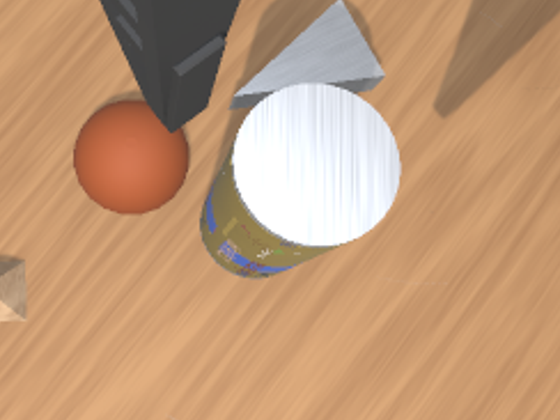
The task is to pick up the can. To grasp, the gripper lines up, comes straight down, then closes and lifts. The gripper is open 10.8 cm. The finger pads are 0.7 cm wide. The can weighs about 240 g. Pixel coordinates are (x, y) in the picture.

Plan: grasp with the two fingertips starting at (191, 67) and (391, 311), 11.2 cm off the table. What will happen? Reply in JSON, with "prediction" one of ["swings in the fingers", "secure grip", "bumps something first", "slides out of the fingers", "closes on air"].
{"prediction": "secure grip"}
